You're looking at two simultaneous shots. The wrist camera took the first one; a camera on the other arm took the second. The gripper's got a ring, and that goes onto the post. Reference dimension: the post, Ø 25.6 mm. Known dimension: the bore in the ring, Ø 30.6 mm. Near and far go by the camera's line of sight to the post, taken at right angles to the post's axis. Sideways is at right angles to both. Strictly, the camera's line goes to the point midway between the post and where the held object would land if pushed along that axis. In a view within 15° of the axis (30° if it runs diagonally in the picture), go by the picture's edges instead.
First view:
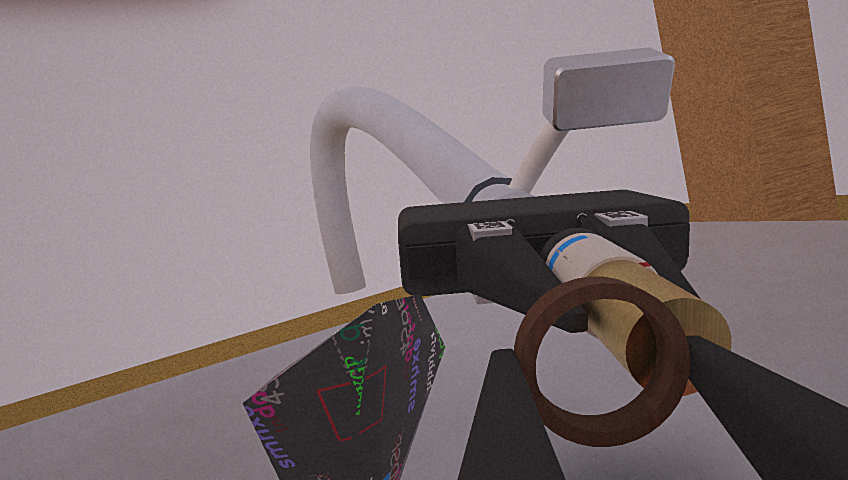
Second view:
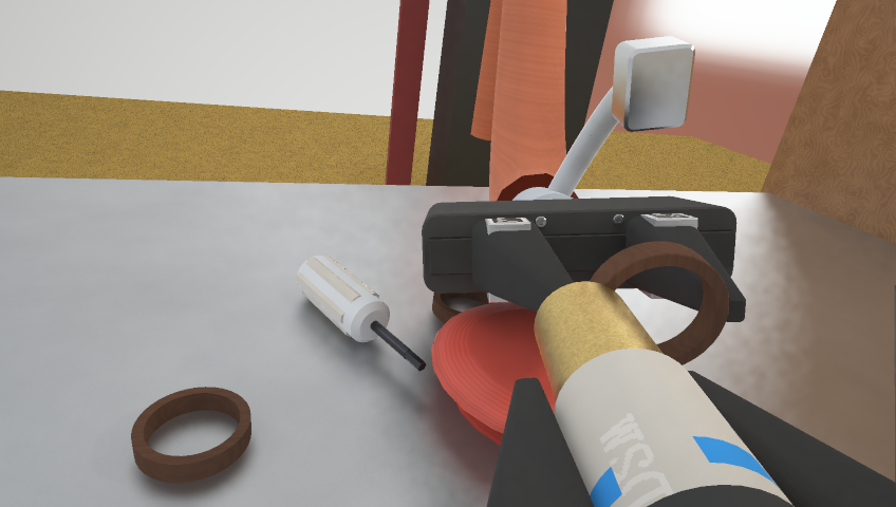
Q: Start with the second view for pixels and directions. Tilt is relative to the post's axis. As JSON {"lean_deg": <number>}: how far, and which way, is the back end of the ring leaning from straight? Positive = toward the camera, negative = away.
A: {"lean_deg": 4}
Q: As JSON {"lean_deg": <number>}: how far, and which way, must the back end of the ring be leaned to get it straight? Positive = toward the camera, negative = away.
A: {"lean_deg": -4}
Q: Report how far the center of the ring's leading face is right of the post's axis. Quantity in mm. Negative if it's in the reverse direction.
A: 18.4
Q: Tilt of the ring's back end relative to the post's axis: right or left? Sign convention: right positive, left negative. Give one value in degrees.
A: 3
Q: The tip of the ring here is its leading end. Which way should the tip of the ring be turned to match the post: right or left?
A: Right
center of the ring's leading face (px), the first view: [592, 353]
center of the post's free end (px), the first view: [678, 348]
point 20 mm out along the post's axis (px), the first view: [728, 389]
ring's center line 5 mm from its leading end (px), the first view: [599, 361]
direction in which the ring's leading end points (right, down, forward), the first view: [0.00, -0.11, 0.99]
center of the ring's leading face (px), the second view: [659, 316]
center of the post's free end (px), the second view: [581, 325]
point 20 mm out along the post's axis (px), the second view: [566, 295]
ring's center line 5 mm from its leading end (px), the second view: [652, 307]
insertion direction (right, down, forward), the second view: [0.00, 0.33, -0.94]
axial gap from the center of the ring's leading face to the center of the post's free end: 1.8 mm
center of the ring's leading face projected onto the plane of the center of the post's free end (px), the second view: [661, 319]
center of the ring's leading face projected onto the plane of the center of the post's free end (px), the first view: [589, 350]
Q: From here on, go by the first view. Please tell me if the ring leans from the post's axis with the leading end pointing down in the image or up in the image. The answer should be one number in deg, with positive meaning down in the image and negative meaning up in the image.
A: 3
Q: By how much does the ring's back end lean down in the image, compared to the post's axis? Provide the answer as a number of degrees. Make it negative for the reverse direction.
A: -3
